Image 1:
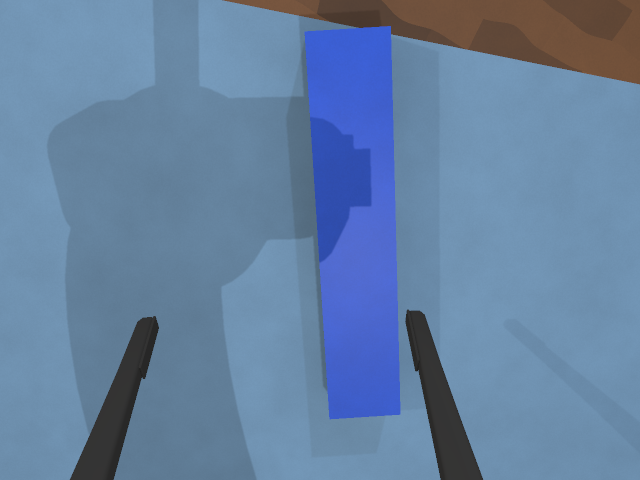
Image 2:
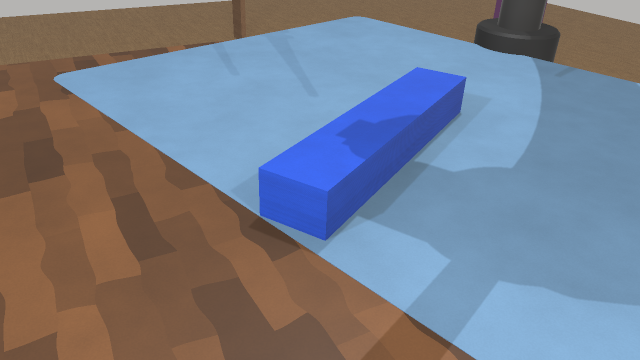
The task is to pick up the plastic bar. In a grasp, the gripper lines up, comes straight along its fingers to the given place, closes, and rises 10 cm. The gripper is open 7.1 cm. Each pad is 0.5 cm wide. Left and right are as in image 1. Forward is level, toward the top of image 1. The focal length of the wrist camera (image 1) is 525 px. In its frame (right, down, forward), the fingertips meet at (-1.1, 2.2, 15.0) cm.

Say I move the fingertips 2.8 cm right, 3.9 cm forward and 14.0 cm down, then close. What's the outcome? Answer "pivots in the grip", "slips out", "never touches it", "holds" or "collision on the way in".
holds

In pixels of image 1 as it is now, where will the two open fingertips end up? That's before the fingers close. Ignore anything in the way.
(279, 144) and (413, 141)

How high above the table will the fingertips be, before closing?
0.9 cm

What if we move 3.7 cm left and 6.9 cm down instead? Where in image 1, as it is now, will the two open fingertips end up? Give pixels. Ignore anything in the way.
(114, 254) and (286, 250)

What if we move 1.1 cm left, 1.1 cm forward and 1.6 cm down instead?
(133, 266) and (363, 261)

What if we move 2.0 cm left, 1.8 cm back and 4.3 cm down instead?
(138, 320) and (329, 315)

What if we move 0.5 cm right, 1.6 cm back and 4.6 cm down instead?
(207, 313) and (395, 308)

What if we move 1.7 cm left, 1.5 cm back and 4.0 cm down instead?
(143, 315) and (337, 311)

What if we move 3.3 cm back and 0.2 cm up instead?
(164, 427) and (402, 420)

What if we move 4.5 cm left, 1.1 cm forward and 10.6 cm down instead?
(121, 210) and (271, 207)

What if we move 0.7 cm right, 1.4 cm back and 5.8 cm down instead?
(219, 295) and (397, 291)
